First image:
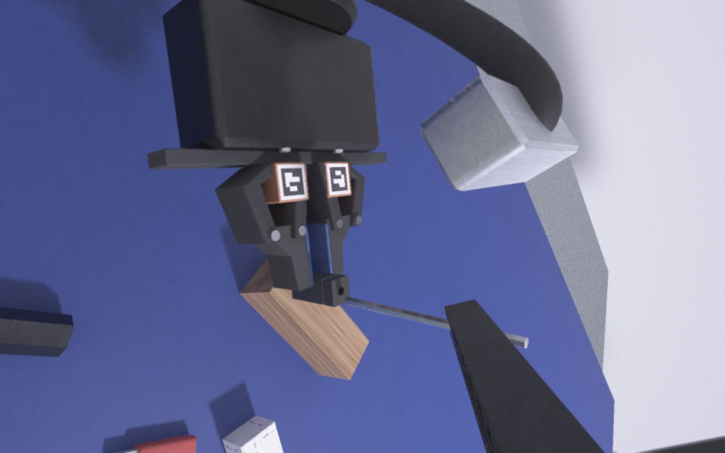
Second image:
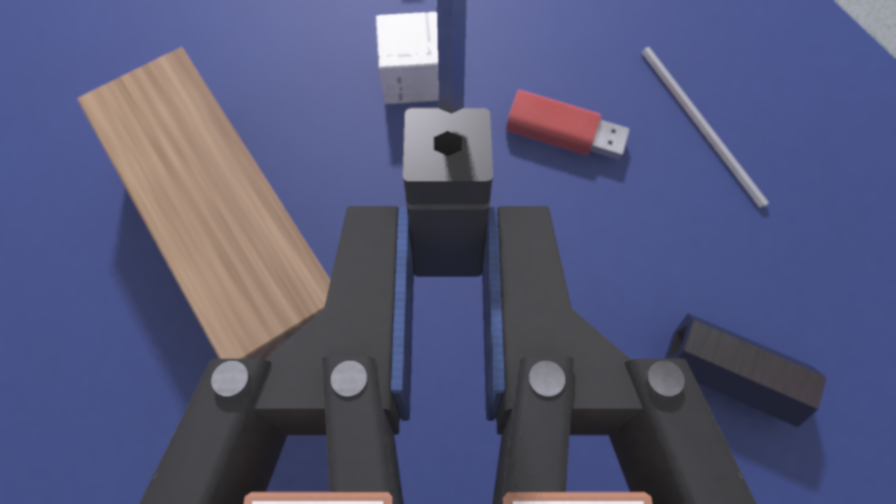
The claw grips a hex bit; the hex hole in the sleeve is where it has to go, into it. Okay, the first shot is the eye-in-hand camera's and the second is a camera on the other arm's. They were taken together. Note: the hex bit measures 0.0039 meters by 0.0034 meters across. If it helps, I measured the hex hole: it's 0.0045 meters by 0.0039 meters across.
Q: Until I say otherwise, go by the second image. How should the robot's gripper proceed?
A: Swing the hex bit's back end 3 degrees toward the viewer, pivoting on its tip. Turn it 2 degrees clockwise, as seen from its back end. Shift the hex bit 3.9 mm toward the viewer. Then slide it straight in.
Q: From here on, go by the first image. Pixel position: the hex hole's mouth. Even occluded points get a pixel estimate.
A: (341, 291)
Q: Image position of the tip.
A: (346, 300)
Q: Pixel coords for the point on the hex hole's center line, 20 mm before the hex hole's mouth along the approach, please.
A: (375, 296)
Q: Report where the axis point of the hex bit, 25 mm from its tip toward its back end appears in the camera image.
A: (391, 311)
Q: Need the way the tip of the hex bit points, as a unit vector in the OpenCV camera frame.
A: [-0.78, -0.06, 0.62]
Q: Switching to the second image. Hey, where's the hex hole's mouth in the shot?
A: (447, 143)
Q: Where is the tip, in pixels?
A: (451, 104)
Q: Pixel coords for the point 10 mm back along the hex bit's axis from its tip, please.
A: (451, 44)
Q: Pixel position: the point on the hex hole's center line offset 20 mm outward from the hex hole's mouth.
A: (447, 25)
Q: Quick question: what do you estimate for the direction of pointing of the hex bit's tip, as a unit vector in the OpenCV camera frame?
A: [0.00, 0.52, 0.85]
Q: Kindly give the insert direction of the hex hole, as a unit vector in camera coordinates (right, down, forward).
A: [0.00, 0.48, 0.88]
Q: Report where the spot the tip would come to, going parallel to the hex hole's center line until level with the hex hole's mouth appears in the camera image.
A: (450, 121)
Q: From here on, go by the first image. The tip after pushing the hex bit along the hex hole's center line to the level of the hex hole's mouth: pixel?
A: (341, 299)
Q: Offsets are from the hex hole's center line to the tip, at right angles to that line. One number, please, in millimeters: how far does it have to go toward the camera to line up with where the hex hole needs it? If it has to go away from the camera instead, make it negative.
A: +1.0 mm
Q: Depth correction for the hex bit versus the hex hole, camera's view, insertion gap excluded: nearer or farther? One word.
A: nearer
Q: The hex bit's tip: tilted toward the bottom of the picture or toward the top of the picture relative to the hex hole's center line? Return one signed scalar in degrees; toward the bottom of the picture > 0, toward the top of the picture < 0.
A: -2
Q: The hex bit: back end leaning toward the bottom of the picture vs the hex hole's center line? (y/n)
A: Yes
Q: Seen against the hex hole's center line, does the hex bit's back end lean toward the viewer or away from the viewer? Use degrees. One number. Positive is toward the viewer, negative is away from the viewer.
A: -1
